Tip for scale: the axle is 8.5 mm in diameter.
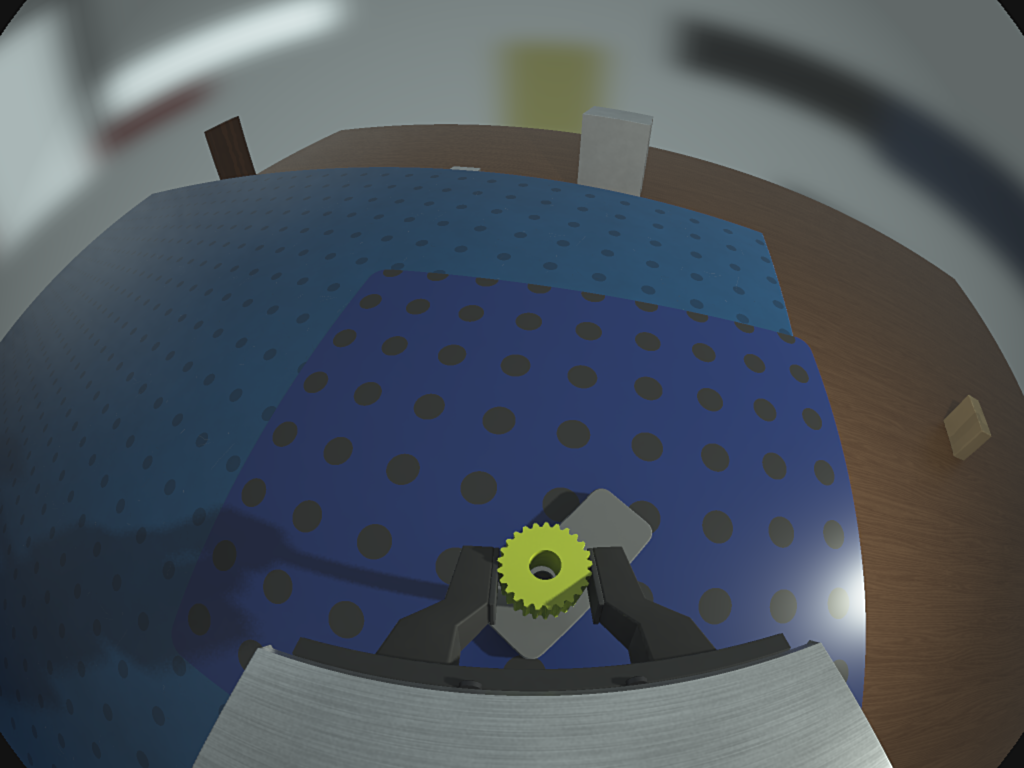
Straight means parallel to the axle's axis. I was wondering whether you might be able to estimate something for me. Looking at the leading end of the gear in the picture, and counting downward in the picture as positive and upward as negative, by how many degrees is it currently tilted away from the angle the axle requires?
+5.8°

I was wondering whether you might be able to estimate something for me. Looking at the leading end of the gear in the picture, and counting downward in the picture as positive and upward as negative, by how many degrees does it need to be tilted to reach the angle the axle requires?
-5.8°

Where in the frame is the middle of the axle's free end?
(542, 581)

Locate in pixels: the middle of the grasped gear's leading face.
(541, 579)

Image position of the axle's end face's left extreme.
(532, 581)

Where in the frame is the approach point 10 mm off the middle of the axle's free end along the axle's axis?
(544, 576)

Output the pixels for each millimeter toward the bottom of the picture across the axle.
2.8

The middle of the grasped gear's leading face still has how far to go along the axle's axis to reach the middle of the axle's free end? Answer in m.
Unclear when looking along the axis: roughly 0.000 to 0.007 m. A side view would settle it.

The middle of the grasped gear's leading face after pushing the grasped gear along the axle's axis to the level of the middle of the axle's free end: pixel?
(540, 581)
